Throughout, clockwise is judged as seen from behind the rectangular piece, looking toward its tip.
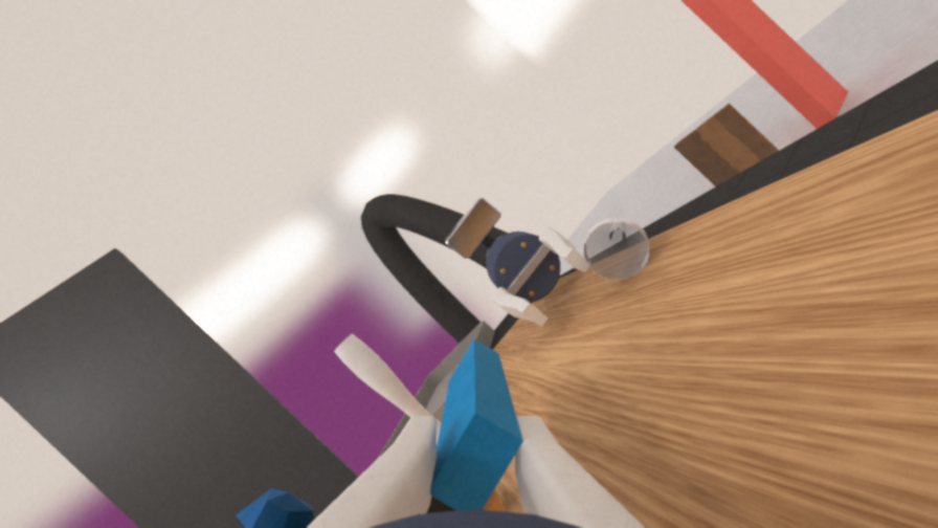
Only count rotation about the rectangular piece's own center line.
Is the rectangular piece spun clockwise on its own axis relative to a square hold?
yes
